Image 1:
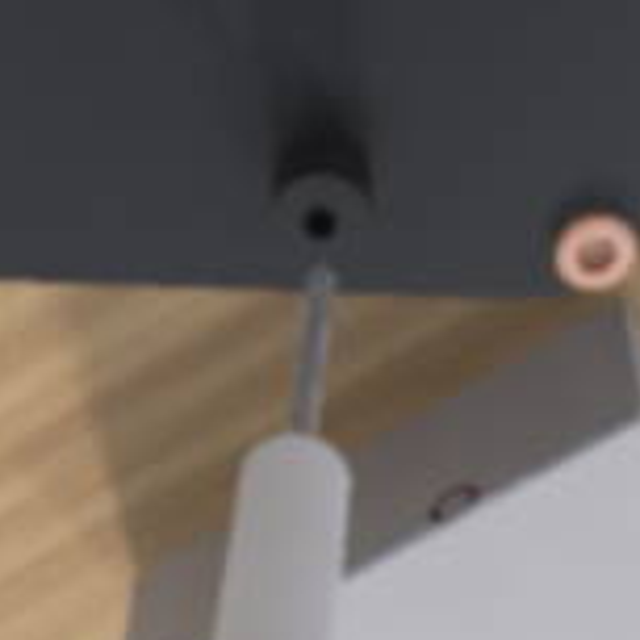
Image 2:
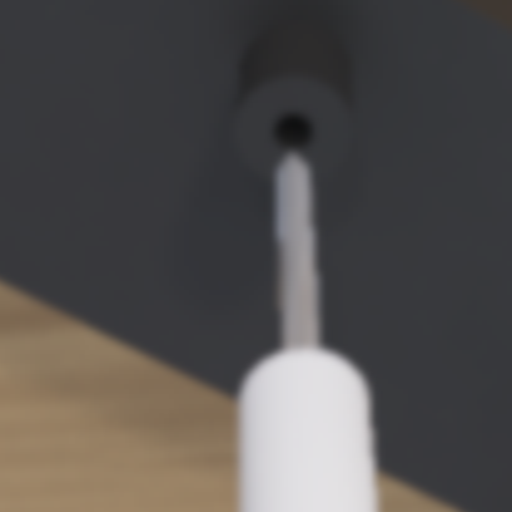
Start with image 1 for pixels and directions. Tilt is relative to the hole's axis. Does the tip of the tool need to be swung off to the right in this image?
No.
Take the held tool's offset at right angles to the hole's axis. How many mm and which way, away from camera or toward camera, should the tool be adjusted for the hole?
1 mm toward the camera.
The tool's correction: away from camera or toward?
Toward the camera.
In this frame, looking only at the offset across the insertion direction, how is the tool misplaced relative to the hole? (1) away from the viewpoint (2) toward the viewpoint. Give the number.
1
